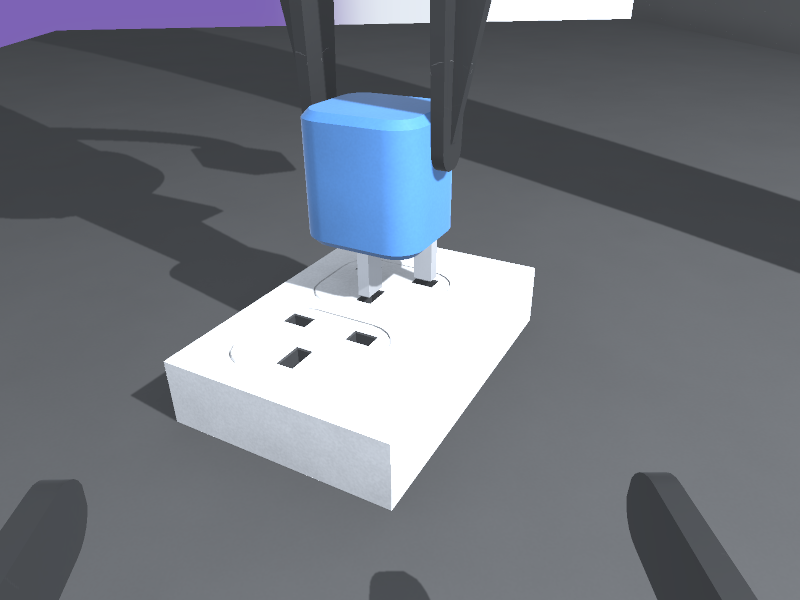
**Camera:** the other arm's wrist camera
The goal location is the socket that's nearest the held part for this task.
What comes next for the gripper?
It's lined up and straight, so slide it straight in.
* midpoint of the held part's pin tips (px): (382, 282)
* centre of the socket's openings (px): (382, 286)
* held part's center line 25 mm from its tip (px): (380, 211)
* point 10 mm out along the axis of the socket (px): (381, 258)
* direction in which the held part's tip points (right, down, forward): [0.01, 0.88, 0.48]
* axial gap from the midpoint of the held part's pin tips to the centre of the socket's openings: 1 mm
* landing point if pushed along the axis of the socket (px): (382, 286)
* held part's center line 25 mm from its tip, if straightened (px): (380, 211)
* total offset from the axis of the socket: 0 mm
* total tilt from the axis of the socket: 0°
